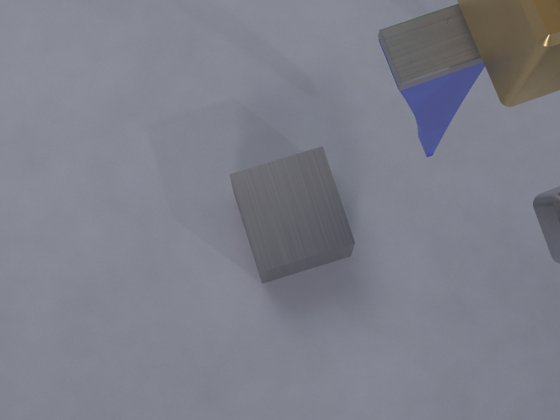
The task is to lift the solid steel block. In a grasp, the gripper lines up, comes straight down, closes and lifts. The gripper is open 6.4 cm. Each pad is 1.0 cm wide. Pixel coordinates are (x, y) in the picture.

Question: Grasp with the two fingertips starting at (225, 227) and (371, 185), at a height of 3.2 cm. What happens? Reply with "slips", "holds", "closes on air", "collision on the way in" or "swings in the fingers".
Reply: closes on air
